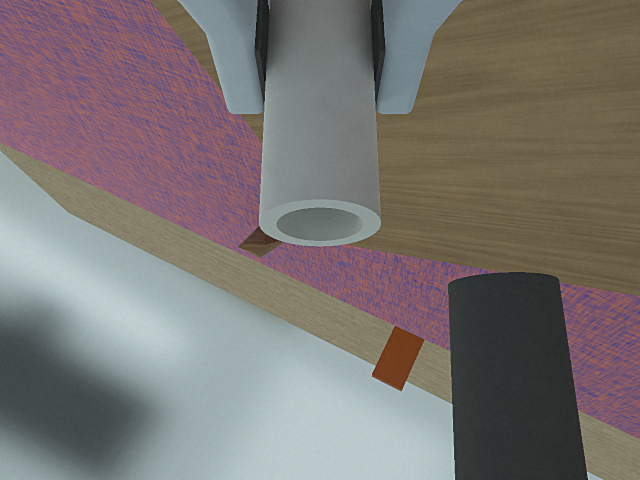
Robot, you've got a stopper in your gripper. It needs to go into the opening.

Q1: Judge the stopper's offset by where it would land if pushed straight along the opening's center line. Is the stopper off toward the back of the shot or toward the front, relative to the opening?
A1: Toward the front

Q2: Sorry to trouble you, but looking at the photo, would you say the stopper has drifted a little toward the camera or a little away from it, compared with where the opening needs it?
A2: toward

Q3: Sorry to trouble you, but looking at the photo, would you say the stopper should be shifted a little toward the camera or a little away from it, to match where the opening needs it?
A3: away

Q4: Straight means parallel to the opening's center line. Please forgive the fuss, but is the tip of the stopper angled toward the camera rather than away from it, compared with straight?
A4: Yes

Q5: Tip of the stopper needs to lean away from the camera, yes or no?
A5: Yes

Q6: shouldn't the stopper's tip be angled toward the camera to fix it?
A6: no

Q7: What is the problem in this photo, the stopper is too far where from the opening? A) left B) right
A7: B

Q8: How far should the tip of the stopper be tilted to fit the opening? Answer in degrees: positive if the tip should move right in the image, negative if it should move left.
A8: -2°

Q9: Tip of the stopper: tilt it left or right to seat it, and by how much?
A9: Left by 2°

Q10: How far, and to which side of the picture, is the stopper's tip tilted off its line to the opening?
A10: 2° to the right
